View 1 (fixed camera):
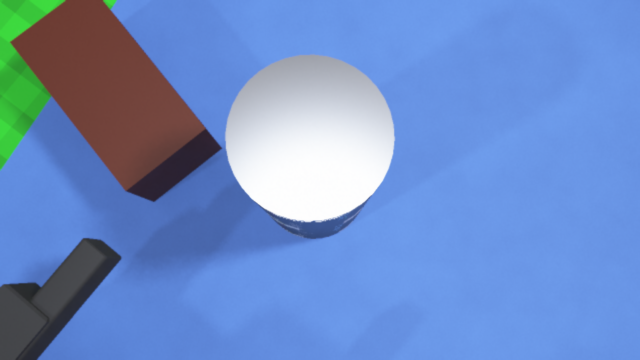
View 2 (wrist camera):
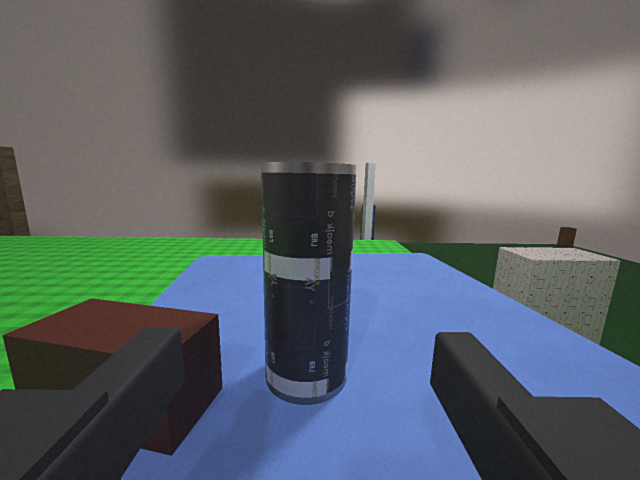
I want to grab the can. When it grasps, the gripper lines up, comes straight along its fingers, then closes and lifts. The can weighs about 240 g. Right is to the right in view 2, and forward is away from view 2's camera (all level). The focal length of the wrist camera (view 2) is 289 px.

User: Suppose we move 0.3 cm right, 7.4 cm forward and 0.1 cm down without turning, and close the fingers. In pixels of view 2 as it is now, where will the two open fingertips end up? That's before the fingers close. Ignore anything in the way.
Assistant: (247, 281) and (390, 284)

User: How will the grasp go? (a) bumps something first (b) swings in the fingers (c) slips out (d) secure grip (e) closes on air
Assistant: d

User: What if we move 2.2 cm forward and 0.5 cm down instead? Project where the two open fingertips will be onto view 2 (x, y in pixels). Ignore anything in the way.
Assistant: (208, 332) and (410, 336)

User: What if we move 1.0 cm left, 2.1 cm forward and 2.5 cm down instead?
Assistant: (187, 376) and (384, 379)
